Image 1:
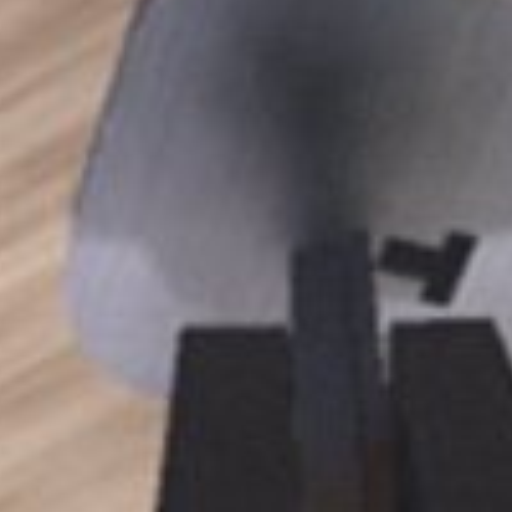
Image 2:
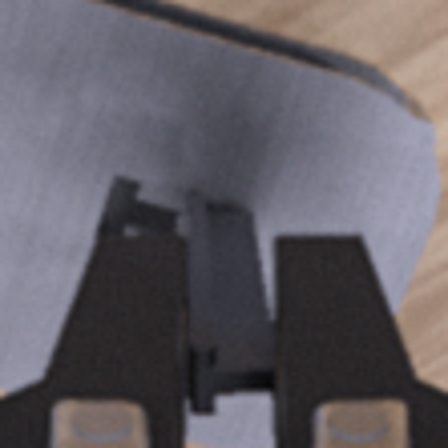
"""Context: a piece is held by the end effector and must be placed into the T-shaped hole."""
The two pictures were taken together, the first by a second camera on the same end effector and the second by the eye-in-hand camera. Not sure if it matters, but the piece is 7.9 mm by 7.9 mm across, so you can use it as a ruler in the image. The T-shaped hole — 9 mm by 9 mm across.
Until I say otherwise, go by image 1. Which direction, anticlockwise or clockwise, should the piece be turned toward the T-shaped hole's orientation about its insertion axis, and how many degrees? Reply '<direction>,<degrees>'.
clockwise,18
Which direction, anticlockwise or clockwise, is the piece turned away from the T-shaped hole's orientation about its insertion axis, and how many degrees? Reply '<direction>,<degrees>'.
anticlockwise,18
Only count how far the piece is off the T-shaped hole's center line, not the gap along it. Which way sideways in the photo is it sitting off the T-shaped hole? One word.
left
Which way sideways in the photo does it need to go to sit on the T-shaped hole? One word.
right
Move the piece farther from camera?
Yes
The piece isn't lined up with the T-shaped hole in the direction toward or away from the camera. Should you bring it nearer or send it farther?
Farther
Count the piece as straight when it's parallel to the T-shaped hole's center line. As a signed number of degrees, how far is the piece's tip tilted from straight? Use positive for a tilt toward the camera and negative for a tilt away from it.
+2°
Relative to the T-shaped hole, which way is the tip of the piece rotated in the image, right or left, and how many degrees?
Right, 2 degrees
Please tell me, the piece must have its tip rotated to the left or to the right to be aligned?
To the left.
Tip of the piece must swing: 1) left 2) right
1
